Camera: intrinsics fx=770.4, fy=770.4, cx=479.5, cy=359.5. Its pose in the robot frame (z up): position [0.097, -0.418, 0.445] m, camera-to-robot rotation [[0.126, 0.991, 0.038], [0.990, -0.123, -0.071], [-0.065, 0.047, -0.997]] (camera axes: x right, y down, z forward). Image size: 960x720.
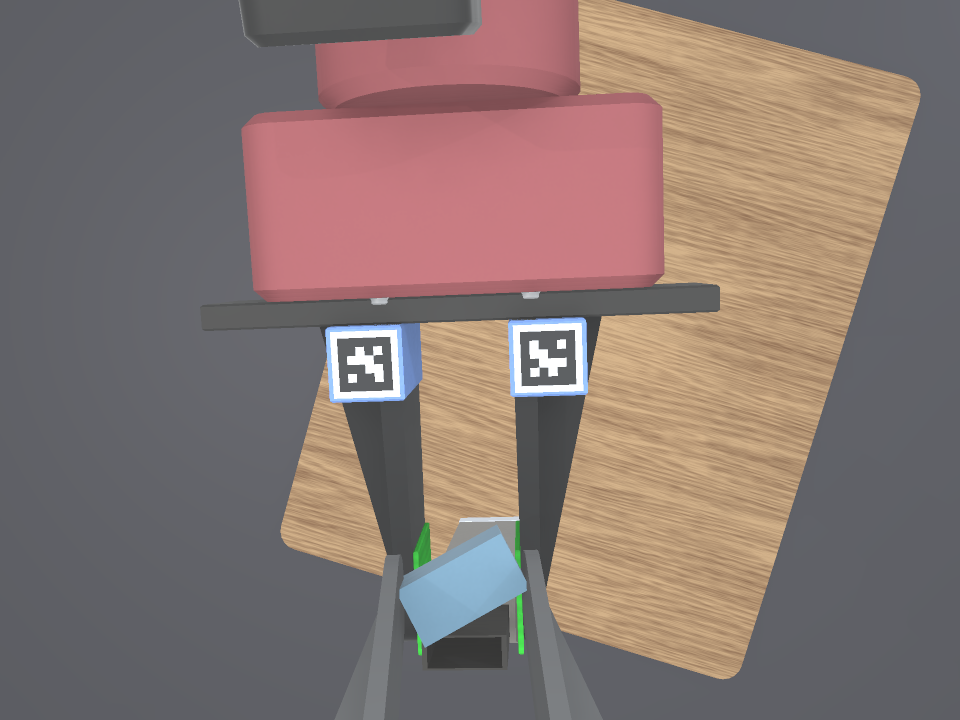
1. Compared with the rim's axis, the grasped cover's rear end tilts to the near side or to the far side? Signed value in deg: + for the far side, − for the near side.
-6

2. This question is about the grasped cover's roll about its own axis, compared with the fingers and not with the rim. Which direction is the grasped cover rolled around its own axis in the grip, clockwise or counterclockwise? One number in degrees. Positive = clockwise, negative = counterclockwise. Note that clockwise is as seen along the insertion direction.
-27

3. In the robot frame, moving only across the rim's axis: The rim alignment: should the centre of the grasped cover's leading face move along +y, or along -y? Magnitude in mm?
-y, 2.1 mm

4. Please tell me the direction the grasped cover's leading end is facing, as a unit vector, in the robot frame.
[0.13, -0.11, -0.98]

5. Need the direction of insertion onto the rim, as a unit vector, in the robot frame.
[0.06, -0.01, -1.00]

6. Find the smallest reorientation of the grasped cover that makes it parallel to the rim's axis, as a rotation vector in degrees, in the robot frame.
[6, 4, 0]

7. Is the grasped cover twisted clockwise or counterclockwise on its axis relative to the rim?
counterclockwise

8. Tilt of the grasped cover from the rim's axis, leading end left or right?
left

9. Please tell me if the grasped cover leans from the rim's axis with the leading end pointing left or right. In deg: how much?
left, 4 degrees

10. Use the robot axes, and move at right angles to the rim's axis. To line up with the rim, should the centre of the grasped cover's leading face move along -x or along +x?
+x

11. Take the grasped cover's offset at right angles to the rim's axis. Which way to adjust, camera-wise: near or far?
Far.

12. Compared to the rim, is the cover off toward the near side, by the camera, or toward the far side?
Toward the near side, 16.9 mm.

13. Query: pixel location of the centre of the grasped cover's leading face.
(462, 575)

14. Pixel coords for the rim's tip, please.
(464, 652)

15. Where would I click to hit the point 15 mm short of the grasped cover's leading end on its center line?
(463, 589)

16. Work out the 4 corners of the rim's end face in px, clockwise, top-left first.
(421, 636), (506, 635), (507, 669), (422, 670)

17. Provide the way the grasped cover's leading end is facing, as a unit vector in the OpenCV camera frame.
[-0.03, 0.10, 0.99]

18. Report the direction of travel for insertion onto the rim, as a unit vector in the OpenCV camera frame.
[0.06, 0.02, 1.00]

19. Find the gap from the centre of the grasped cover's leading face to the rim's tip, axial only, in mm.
3.1 mm

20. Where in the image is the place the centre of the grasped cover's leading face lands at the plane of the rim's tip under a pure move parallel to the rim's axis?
(464, 571)

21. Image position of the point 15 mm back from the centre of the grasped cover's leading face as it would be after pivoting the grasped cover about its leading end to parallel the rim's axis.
(456, 595)
